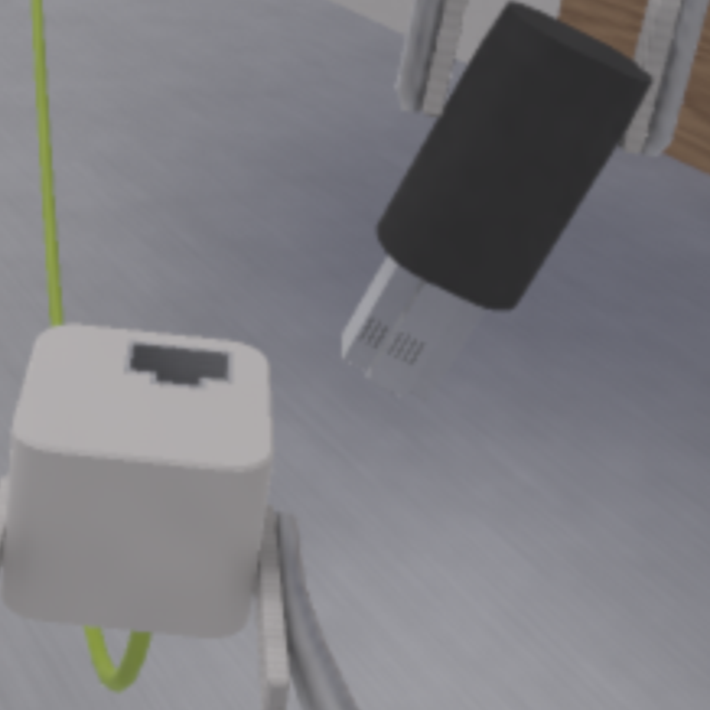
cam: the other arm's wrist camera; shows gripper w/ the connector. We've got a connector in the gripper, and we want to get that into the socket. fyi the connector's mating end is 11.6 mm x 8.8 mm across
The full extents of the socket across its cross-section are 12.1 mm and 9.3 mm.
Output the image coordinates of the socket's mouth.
(179, 361)
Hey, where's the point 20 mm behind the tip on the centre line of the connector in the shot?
(464, 233)
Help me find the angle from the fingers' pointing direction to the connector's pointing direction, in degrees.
17 degrees
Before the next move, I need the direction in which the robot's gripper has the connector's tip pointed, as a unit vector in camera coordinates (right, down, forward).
[-0.42, 0.84, 0.34]
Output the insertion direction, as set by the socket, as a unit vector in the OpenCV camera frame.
[-0.11, 0.93, 0.34]
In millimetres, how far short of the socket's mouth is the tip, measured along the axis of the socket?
4.1 mm
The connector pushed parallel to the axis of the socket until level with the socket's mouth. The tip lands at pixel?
(378, 398)
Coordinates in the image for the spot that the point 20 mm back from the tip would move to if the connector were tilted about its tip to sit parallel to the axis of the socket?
(410, 216)
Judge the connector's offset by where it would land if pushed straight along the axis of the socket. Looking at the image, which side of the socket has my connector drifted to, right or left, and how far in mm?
Right, 24.9 mm
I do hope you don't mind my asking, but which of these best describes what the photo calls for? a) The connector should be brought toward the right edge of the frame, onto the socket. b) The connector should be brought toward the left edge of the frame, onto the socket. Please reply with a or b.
b
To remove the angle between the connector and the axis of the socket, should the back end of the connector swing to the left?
yes
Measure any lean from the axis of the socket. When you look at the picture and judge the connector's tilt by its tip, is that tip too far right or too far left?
The tip is too far left.
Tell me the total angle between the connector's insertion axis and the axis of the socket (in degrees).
19 degrees
